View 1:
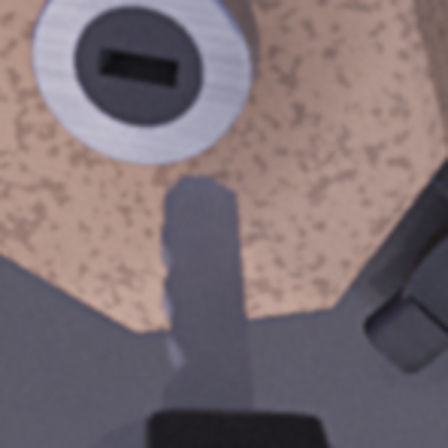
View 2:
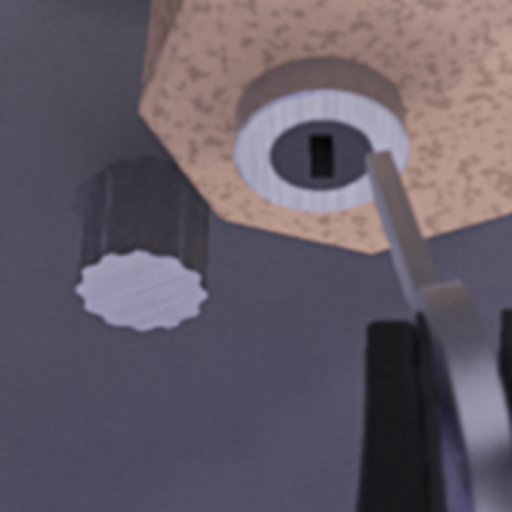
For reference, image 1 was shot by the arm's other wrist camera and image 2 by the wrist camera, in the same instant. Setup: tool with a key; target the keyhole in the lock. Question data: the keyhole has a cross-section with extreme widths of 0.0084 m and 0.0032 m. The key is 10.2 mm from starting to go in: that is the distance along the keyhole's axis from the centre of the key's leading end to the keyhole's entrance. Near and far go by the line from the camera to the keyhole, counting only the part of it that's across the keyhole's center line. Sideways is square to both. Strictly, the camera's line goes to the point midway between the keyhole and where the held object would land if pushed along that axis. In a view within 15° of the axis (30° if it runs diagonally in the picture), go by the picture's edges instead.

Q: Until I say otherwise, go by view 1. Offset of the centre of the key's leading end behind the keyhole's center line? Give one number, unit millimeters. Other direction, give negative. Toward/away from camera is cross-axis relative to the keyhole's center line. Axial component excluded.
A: 3.6

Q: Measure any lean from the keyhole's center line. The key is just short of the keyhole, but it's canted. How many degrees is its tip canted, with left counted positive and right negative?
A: +16°

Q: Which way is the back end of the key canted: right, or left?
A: It's canted right.

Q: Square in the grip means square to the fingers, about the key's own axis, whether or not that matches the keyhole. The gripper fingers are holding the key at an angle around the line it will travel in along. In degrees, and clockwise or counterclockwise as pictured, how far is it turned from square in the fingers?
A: 6 degrees, counterclockwise

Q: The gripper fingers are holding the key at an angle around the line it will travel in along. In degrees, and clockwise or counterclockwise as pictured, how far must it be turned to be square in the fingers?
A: 6 degrees, clockwise

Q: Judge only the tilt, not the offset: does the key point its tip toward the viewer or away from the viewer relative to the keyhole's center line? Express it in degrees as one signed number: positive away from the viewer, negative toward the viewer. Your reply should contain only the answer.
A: -3

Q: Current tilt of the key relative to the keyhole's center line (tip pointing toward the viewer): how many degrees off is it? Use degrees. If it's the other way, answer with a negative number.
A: 3

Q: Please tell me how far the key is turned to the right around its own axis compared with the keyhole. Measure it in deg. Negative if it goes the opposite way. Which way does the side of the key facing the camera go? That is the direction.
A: -6

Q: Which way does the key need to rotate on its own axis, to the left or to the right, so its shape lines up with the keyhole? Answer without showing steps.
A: Right
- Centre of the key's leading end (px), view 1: [194, 186]
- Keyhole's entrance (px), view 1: [138, 67]
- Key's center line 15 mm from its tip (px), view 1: [200, 288]
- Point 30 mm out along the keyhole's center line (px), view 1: [55, 211]
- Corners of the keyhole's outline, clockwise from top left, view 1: [99, 46], [179, 60], [176, 88], [97, 74]
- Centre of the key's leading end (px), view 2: [377, 165]
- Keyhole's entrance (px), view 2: [321, 156]
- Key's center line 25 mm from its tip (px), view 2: [422, 291]
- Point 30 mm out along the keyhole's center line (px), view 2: [328, 343]
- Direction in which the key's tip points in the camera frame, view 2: [-0.16, -0.57, 0.81]
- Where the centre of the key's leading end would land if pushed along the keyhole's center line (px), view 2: [373, 107]
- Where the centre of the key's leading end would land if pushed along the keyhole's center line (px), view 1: [214, 139]
